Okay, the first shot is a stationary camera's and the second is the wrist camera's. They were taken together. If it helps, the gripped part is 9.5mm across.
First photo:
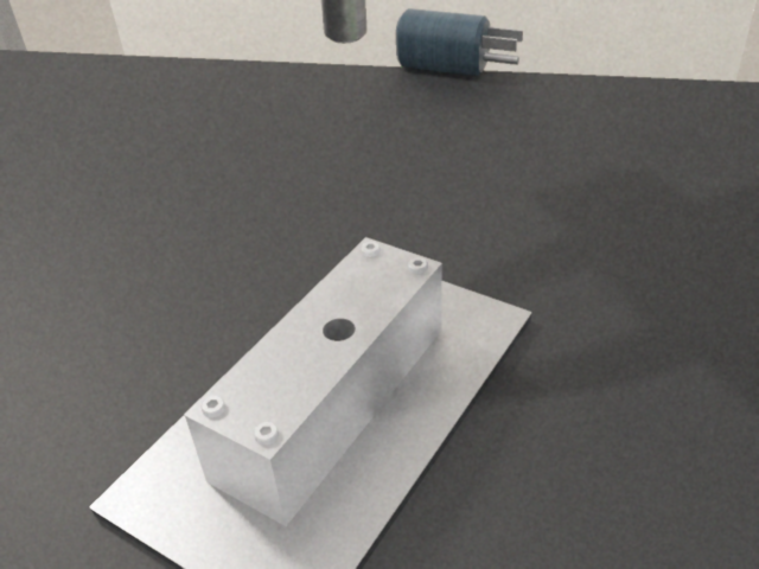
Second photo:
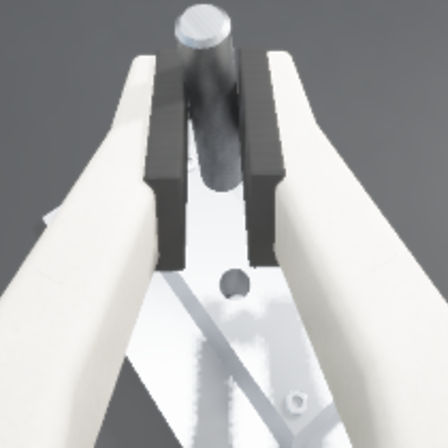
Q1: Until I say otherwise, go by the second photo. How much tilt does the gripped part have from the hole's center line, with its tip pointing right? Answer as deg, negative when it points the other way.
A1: +4

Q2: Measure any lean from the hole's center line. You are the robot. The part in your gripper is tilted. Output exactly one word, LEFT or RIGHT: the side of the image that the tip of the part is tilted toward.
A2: RIGHT

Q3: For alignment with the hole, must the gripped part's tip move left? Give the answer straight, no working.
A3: no

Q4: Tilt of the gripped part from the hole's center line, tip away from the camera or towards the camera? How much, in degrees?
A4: 0°

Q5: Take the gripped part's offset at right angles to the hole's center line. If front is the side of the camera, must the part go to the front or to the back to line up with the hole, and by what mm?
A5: To the back, 8.8 mm.
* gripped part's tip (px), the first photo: [345, 35]
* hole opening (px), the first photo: [338, 329]
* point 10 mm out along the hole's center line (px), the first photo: [335, 304]
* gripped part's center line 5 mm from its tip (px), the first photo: [344, 13]
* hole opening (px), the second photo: [234, 284]
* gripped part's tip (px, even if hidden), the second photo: [222, 173]
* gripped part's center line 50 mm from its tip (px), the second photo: [203, 31]
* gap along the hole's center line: 88.2 mm
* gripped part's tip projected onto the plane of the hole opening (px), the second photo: [223, 314]
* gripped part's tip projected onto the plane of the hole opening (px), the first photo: [370, 328]

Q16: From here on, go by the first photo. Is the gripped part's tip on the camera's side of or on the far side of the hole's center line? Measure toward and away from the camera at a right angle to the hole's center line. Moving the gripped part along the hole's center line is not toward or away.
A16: camera's side

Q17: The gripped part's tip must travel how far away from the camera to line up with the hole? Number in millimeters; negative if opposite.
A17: +0.9
